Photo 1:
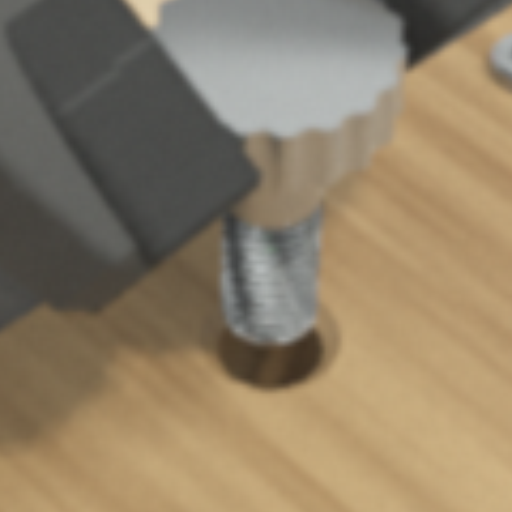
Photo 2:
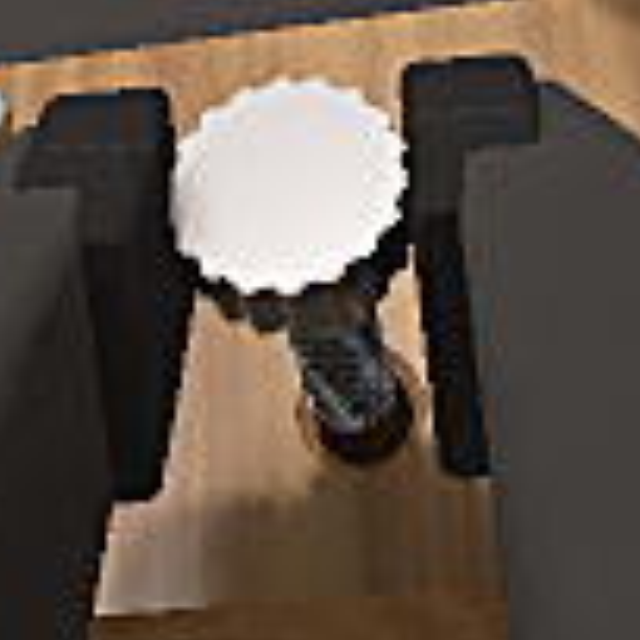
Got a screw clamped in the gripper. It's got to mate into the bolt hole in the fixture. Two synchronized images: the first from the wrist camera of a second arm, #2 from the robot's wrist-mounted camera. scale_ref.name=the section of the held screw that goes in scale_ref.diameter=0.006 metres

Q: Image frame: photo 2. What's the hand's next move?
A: It's lined up and straight, so guide it straight in.
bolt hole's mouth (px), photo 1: (270, 337)
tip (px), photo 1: (269, 309)
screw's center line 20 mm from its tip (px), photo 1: (275, 79)
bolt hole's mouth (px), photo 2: (360, 407)
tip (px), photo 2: (353, 388)
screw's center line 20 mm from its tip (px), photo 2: (294, 208)
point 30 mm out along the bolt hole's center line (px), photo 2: (258, 149)
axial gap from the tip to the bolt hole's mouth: 3 mm
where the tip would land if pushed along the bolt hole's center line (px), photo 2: (361, 408)
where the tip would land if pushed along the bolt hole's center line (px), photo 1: (269, 337)

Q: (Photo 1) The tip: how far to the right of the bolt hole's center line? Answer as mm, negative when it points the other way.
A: 0

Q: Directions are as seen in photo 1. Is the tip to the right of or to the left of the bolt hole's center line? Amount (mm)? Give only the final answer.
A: 0 mm
